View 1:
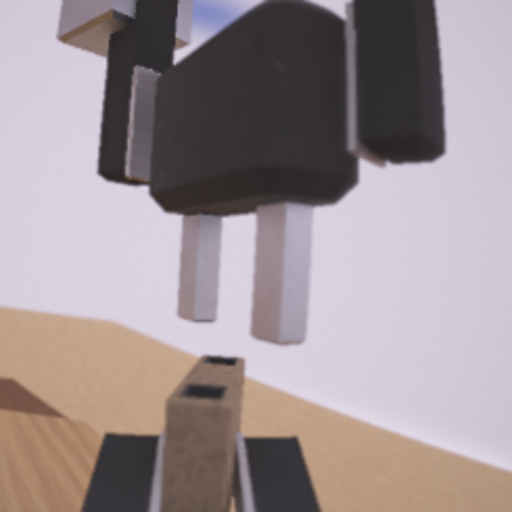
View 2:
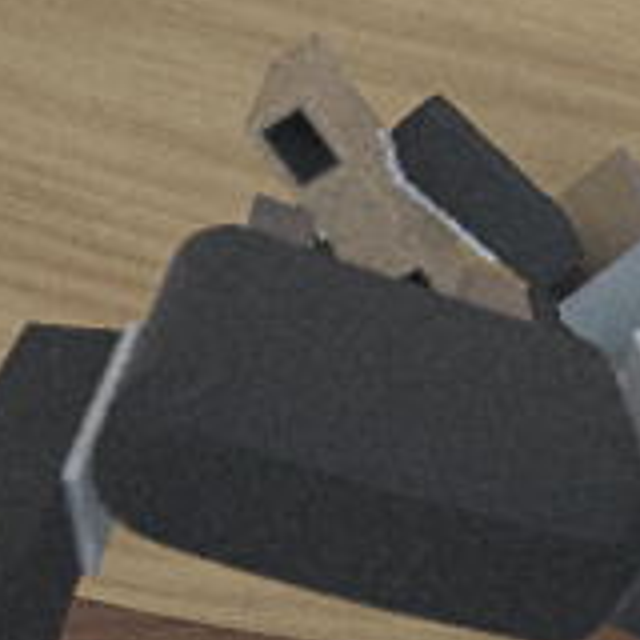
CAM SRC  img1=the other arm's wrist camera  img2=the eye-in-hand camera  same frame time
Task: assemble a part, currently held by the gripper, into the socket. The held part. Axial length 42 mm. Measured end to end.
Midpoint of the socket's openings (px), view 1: (213, 373)
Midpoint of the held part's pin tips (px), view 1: (231, 330)
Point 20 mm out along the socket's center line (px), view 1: (222, 234)
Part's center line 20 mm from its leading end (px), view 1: (239, 187)
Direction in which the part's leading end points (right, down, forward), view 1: [-0.06, 1.00, -0.02]
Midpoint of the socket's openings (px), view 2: (361, 228)
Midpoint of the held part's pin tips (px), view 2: (384, 255)
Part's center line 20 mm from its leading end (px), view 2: (386, 366)
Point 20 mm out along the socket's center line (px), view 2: (357, 327)
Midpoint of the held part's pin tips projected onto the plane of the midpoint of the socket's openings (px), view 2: (384, 226)
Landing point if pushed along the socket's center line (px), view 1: (228, 376)

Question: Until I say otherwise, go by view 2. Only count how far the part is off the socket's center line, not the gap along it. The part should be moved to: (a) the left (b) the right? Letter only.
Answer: a

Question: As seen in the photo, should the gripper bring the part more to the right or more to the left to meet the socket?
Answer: It should bring it more to the left.

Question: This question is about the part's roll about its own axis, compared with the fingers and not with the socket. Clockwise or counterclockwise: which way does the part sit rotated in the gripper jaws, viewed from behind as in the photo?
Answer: Clockwise

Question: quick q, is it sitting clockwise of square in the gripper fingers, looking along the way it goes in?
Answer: yes

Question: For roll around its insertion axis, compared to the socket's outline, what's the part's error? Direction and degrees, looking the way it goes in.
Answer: Counterclockwise 35°

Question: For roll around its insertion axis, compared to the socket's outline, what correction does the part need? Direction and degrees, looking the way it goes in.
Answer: Clockwise 35°

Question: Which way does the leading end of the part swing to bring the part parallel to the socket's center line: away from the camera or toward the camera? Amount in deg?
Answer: 0°

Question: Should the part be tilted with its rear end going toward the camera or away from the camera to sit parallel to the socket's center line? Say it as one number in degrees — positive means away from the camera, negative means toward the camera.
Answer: 0
